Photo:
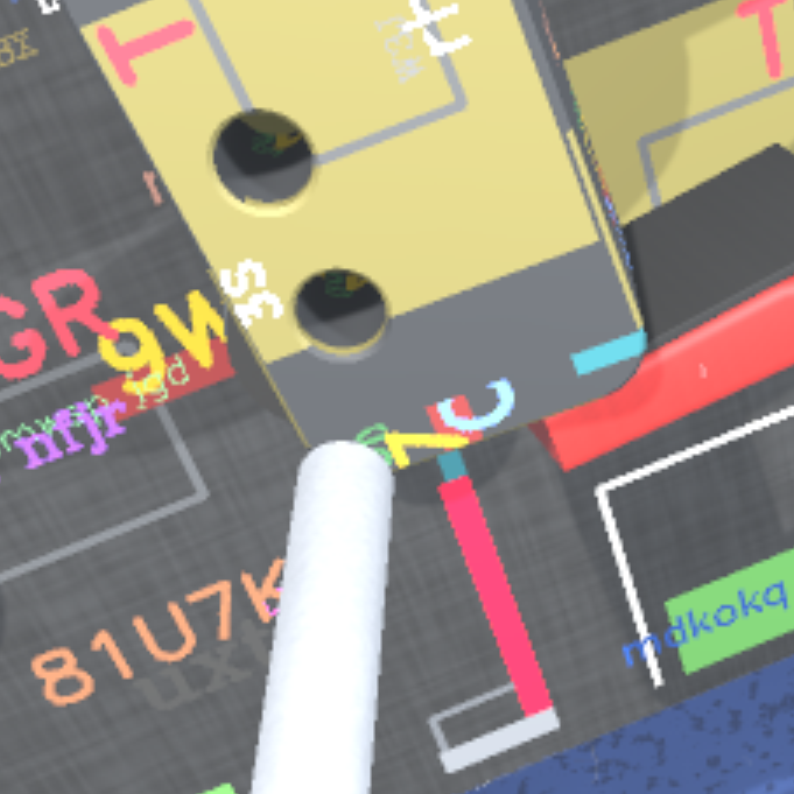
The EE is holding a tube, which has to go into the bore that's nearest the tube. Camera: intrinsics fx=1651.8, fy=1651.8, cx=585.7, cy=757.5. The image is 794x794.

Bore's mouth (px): (340, 316)
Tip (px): (346, 481)
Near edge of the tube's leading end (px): (347, 441)
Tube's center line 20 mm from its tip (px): (326, 651)
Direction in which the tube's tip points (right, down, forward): [-0.04, -0.70, 0.71]
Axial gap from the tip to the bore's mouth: 17.3 mm
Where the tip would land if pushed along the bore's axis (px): (350, 366)
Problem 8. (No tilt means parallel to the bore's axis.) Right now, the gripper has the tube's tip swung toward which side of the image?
Right
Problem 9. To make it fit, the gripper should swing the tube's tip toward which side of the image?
Left
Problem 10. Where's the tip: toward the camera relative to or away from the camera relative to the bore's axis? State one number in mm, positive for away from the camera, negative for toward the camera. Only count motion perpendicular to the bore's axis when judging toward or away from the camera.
4.5
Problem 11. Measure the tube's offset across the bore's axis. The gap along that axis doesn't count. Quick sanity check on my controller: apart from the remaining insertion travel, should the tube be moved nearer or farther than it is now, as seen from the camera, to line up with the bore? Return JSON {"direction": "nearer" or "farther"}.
{"direction": "nearer"}
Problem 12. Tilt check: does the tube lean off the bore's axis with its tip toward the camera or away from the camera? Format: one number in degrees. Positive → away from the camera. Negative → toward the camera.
-2
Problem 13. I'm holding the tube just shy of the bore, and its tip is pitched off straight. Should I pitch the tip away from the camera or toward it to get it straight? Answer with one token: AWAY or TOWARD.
AWAY
